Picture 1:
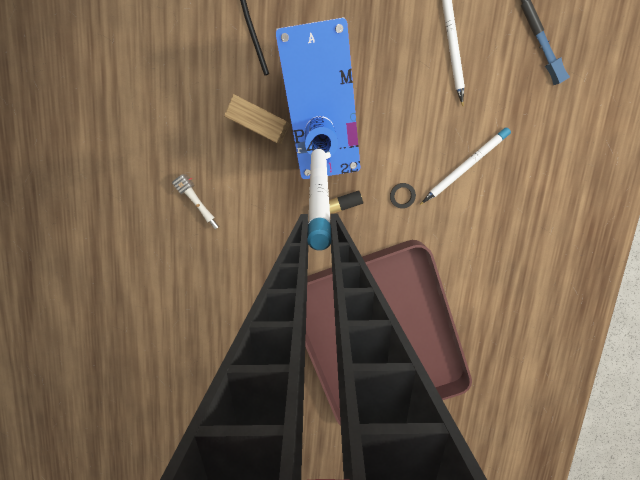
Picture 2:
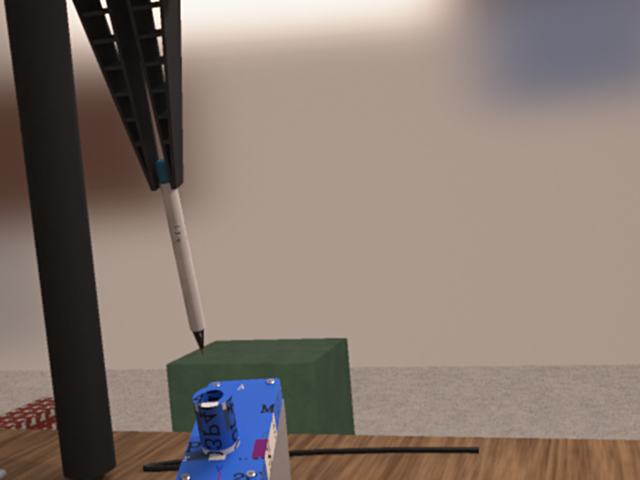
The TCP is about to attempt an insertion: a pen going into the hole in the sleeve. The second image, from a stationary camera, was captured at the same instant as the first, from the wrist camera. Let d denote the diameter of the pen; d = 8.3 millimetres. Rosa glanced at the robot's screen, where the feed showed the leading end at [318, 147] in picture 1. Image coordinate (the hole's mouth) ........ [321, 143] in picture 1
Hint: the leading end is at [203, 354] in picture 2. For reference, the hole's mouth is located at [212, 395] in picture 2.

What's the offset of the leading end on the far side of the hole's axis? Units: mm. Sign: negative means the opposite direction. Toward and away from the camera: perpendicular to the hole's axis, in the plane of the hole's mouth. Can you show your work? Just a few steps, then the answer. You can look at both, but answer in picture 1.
Picture 1: leading end at [318, 147], hole at [321, 143]
Picture 2: leading end at [203, 354], hole at [212, 395]
Let g be the gap along the axis, d the offset away from picture 1's camera, and s the offset to the right in picture 1
s ≈ -2.3 mm
In picture 1 it looks 2.0 mm out along the axis: 0.27 g + 0.96 d + 0.02 s = 2.0
In picture 2 it looks 22.8 mm out along the axis: 0.86 g - 0.49 d - 0.15 s = 22.8
Solving: g = 23.6 mm, d = -4.5 mm
Answer: -4.5
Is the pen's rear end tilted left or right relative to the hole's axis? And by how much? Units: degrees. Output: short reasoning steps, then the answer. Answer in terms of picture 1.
Leading end at [318, 147]
50 mm back along its center line: [318, 177]
If it were straight, that would be at [321, 178]
The difference has a component of 2.9 px left
At about 2.09 px/mm, that's 2.9 / 2.09 = 1.4 mm
Its rear end leans asin(1.4 / 50) = 2° that way, so its leading end points right
Answer: Left, 2 degrees
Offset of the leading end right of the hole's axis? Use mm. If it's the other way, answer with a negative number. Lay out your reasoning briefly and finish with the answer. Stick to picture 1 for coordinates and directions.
Leading end at [318, 147], hole at [321, 143]
Gap along the axis ≈ 23.5 mm
Pushed straight in, it lands at [317, 137]
Its miss has a component of 3.5 px left
Scale that way ≈ 1.54 px/mm
Offset = 3.5 / 1.54 = 2.3 mm
Answer: -2.3
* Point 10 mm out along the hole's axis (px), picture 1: [322, 148]
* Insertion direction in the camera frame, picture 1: [-0.04, -0.50, 0.86]
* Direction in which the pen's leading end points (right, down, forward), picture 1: [-0.01, -0.50, 0.86]
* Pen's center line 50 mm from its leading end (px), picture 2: [185, 270]
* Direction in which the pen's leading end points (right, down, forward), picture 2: [0.13, 0.93, 0.35]
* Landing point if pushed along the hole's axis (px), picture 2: [209, 391]
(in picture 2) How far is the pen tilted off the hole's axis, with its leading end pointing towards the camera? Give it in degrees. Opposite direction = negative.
+1
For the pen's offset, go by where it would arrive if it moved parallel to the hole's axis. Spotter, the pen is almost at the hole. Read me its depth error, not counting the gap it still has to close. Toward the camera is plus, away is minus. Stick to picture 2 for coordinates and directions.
-5.0 mm
